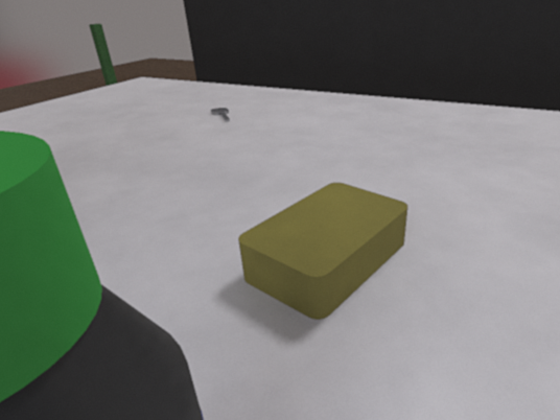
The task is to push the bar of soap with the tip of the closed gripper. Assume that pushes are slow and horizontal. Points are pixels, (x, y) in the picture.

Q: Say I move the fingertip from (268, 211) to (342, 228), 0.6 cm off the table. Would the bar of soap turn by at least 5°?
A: Yes

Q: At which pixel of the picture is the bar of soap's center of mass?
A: (328, 240)
